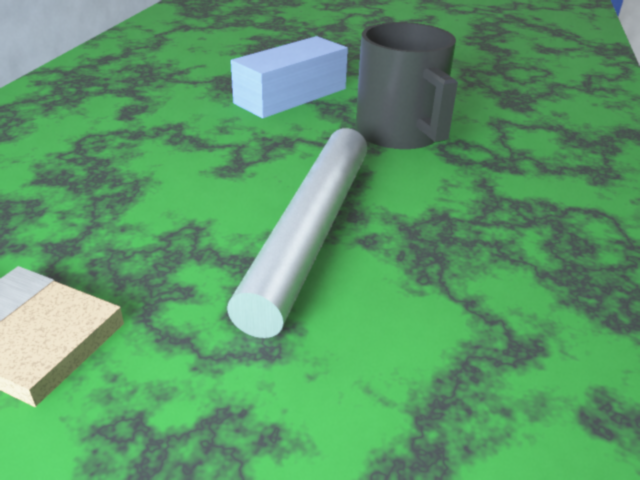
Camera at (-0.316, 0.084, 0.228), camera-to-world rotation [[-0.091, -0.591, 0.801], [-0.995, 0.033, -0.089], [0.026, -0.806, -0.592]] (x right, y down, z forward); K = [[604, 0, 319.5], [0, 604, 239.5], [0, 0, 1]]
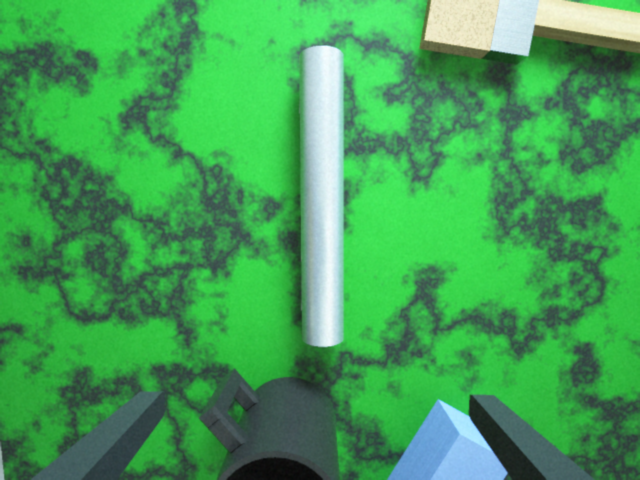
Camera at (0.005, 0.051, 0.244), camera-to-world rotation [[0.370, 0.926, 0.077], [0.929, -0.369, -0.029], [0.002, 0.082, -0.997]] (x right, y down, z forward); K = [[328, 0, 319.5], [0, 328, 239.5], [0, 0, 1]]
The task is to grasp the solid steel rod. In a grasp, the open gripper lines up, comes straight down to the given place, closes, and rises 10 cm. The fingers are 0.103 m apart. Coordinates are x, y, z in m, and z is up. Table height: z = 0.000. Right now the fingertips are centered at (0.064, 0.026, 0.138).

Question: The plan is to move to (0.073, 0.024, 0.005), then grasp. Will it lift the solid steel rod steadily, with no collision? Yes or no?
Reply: No

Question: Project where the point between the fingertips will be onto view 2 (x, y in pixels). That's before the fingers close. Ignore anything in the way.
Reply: (319, 310)

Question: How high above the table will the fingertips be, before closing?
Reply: 0.005 m
